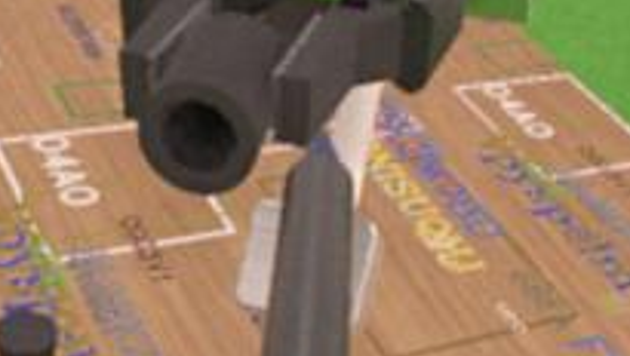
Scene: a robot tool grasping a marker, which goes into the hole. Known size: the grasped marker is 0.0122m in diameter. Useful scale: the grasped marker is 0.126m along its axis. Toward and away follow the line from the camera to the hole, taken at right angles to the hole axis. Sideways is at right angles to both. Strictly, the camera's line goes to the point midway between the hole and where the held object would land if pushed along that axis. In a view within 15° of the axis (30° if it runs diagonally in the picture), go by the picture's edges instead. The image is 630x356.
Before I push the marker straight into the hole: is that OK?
No. Swing the marker's back end 6° to the left and 5° further from the camera, pivoting on its leading end. Move the marker 21 mm to the left and 15 mm further from the camera. Then guide it straight in.
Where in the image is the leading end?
(324, 132)
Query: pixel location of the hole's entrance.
(196, 140)
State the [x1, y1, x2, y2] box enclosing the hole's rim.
[158, 104, 234, 176]
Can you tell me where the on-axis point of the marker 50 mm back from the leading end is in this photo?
(312, 271)
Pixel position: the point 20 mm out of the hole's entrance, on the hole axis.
(168, 191)
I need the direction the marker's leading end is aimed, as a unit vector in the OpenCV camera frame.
[0.04, -0.63, 0.78]
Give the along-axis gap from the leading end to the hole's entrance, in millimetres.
2 mm
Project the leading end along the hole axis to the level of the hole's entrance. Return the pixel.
(326, 127)
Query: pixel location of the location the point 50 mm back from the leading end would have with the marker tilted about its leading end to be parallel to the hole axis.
(270, 280)
